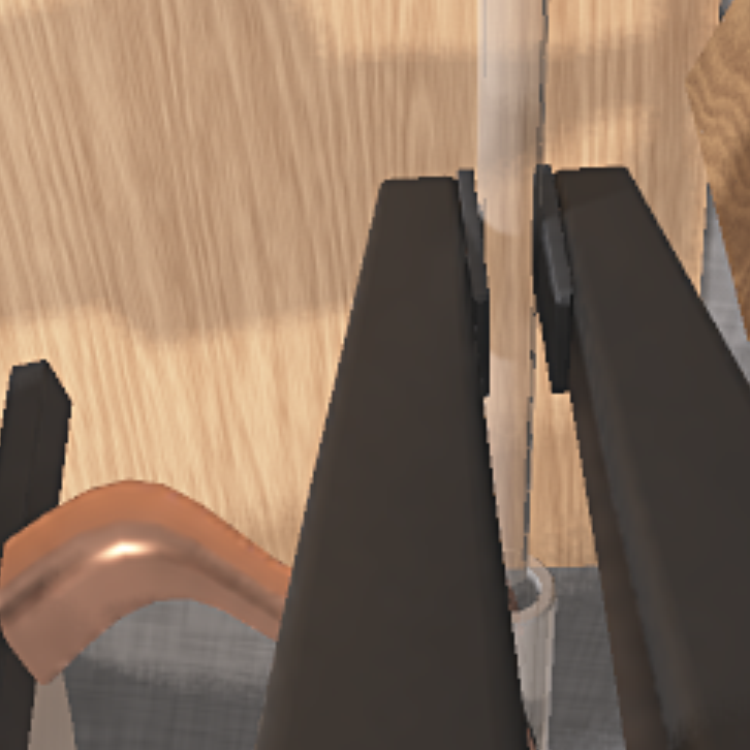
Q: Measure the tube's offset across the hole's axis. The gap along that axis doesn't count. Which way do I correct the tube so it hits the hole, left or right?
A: right
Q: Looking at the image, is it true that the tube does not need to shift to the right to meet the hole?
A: No
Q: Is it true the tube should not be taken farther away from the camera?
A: No
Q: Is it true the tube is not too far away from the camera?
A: Yes
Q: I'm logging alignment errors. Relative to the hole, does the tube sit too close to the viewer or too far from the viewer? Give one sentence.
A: It sits too close to the viewer.
